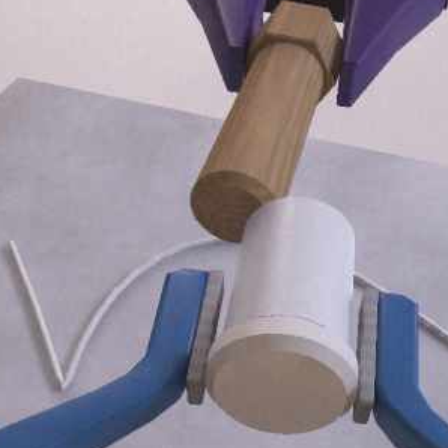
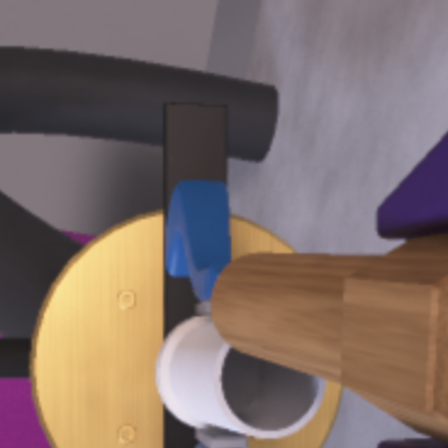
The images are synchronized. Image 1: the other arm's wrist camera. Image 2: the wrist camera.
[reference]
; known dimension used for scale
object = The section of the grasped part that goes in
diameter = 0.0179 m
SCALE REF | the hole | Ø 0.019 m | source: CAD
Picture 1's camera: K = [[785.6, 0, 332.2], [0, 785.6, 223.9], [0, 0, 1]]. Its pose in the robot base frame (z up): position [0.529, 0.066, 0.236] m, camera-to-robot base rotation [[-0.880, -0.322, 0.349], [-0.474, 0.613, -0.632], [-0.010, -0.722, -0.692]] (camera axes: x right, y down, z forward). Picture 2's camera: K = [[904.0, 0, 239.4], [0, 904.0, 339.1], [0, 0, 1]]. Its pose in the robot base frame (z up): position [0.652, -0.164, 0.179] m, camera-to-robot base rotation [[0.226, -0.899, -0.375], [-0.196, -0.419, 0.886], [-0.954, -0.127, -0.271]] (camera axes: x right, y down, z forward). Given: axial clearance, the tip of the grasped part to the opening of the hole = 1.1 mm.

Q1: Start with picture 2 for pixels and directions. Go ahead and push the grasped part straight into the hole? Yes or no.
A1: No. Tilt the grasped part's back end 6° up in the image, pivoting on its leading end. Shift the grasped part 0.013 m down in the image and 0.003 m away from the camera. Then guide it straight in.
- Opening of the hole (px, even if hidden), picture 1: [299, 240]
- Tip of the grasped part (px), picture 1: [232, 215]
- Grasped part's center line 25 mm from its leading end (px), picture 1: [260, 143]
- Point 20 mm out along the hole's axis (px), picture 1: [307, 178]
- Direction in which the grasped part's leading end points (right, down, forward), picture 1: [-0.15, 0.63, -0.77]
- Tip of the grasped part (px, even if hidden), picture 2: [255, 303]
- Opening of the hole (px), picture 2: [271, 378]
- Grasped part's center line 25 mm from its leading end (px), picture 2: [314, 313]
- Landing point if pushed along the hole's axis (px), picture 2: [253, 303]
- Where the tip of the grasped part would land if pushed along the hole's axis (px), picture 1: [231, 218]
